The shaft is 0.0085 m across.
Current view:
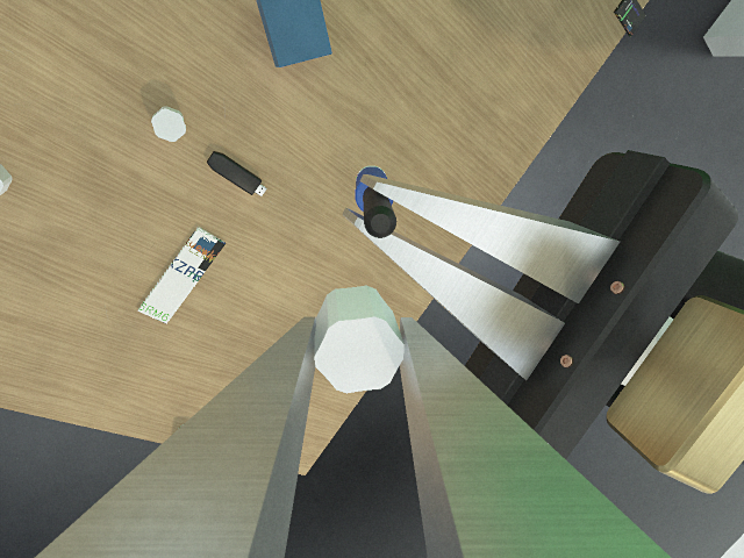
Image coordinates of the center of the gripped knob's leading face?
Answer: (354,319)
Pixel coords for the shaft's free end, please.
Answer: (380,223)
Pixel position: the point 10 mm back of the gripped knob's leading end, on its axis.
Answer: (357,338)
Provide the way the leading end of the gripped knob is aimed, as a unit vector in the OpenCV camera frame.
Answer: [-0.12, -0.38, 0.92]
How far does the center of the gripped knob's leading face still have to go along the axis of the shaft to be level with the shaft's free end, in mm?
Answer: Can't tell exactly when looking along the axis: roughly 0 to 12 mm. A side view would settle it.
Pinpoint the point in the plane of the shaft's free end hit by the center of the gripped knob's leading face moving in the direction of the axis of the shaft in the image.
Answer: (354,315)
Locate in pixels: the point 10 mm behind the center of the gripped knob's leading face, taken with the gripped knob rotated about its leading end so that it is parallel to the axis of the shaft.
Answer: (353,336)
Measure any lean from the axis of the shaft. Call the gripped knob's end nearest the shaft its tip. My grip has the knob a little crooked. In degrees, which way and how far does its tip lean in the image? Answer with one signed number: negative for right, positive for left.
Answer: 5.1°
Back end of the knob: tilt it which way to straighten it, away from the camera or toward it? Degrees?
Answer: Toward the camera, 4.1°
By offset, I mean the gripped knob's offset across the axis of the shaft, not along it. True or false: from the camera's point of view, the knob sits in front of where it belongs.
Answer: False
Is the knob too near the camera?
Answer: No
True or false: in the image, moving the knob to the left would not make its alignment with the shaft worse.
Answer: False
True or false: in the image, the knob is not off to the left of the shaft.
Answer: False
